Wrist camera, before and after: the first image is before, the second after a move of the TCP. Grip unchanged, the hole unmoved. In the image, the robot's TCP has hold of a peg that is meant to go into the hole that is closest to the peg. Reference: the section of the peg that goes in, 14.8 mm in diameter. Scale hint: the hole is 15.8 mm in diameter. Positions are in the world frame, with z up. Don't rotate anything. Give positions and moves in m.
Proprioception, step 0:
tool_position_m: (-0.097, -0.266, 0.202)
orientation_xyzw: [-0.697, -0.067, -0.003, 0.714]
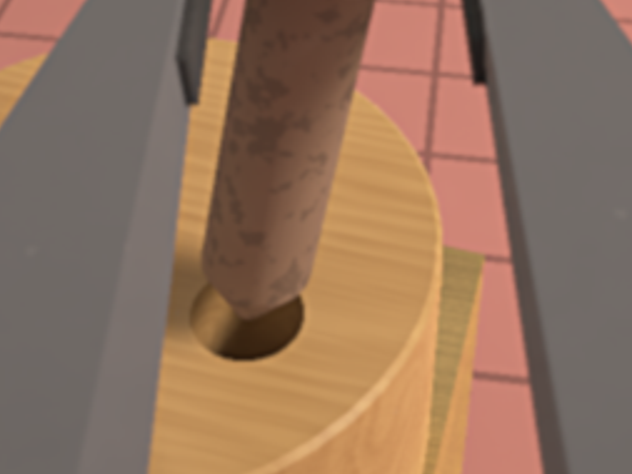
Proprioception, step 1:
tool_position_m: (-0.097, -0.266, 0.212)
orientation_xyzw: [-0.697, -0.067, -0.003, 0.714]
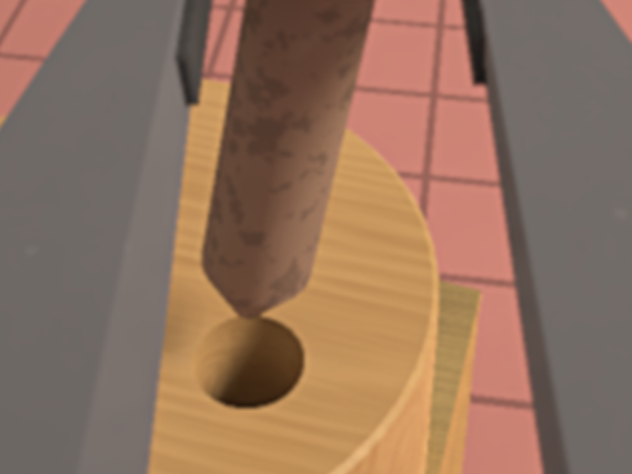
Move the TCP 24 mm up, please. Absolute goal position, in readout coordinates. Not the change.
(-0.097, -0.266, 0.236)

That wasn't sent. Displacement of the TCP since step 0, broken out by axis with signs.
(0.000, 0.000, 0.010)
